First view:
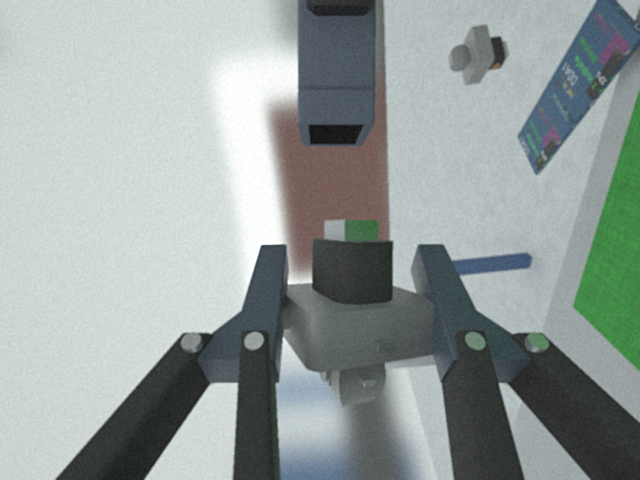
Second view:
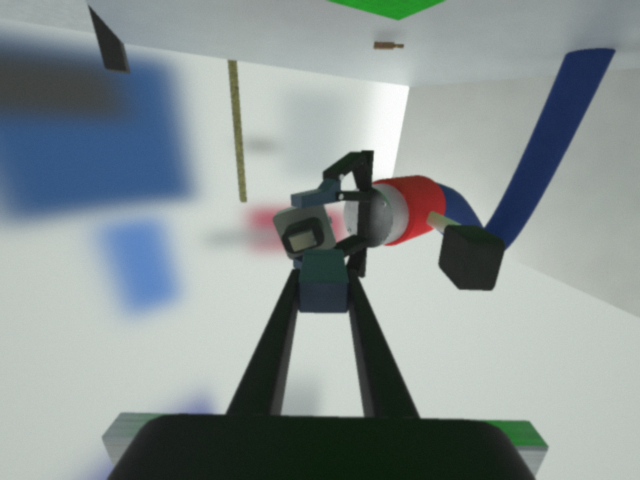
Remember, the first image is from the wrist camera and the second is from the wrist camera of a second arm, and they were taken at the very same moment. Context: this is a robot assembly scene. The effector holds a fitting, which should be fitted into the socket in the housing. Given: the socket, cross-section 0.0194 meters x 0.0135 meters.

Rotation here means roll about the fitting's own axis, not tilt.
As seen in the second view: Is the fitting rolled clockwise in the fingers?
No
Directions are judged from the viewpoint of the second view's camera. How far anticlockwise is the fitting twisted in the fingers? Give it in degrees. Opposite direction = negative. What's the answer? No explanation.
+19
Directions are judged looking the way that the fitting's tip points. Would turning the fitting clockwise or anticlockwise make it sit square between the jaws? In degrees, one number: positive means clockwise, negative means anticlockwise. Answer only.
-19
